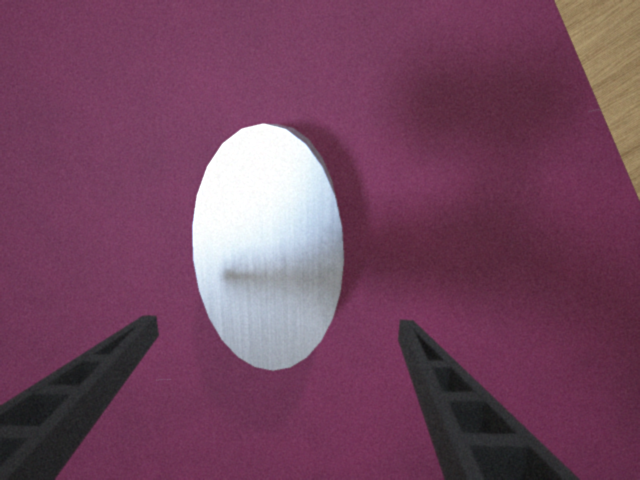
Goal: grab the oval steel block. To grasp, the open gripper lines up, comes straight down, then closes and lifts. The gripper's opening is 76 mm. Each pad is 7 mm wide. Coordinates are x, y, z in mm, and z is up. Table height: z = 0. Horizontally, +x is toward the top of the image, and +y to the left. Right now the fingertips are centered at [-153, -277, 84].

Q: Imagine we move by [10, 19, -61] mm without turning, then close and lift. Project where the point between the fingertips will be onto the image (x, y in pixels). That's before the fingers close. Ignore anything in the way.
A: [250, 240]

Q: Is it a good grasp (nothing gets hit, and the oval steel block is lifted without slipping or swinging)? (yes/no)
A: no
